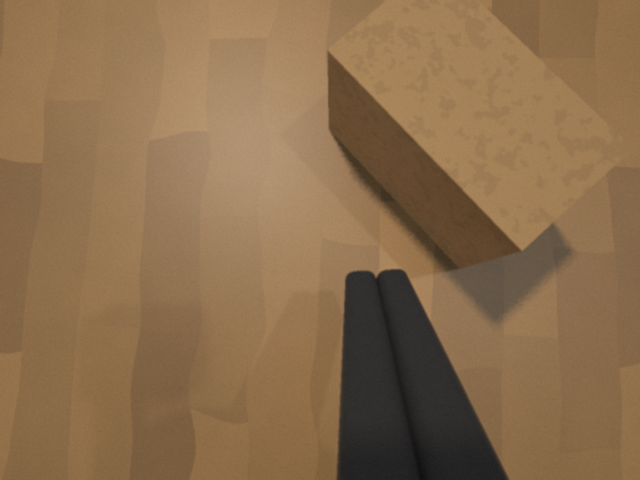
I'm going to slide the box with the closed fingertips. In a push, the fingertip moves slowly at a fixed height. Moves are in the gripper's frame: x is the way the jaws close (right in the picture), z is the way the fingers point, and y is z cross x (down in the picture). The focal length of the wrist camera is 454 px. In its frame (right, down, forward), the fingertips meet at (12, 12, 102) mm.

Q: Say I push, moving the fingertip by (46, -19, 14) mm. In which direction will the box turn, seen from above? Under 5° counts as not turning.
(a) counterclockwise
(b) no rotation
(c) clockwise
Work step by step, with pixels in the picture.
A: The push goes from (375, 293) to (570, 182).
In the picture, it goes mostly right.
The center of mass is at (449, 136). Projected to the push's height, it's at (467, 110).
The push's line passes below the center of mass.
Pushing right, below the center of mass, turns it counterclockwise.
Answer: a
